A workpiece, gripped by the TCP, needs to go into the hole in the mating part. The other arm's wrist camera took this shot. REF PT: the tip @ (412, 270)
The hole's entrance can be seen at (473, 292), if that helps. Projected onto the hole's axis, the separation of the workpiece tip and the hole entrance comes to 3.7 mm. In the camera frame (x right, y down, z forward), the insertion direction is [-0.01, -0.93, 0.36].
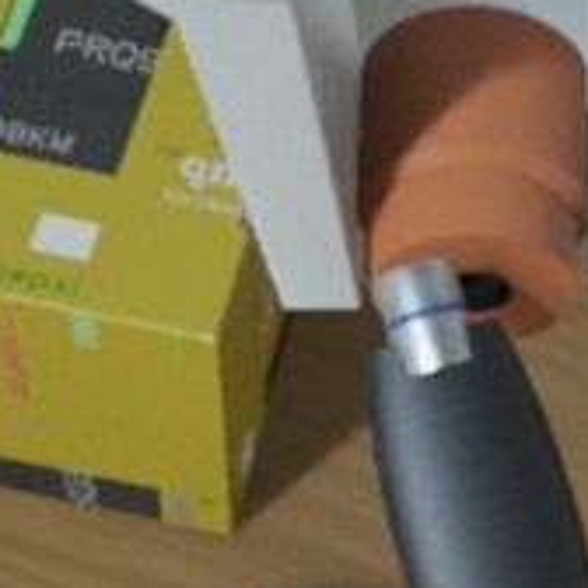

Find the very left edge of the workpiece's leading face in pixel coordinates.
(372, 281)
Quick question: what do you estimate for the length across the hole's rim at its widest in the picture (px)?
80
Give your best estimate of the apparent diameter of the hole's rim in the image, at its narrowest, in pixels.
42
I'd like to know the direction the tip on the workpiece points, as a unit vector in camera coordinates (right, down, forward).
[-0.28, -0.96, -0.05]
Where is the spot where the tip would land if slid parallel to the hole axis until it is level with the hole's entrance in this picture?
(413, 233)
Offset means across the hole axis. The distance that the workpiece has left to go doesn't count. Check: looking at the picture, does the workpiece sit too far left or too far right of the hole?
Too far left
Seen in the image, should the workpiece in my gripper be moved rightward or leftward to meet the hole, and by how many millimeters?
Rightward, 5.3 mm
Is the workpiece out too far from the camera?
No
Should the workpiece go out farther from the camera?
Yes
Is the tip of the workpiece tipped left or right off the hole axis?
left
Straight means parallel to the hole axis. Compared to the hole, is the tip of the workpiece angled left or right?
Left.
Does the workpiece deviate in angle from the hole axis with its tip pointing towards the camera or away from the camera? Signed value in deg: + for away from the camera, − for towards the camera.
-23
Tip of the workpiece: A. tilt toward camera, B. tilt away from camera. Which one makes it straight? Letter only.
B
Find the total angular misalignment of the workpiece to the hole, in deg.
28
